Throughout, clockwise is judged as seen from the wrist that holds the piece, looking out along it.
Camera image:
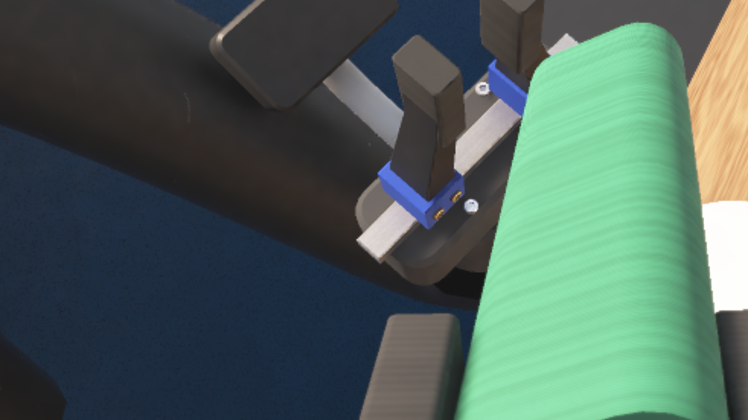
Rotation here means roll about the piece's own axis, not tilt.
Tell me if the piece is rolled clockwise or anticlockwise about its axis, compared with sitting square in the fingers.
Anticlockwise
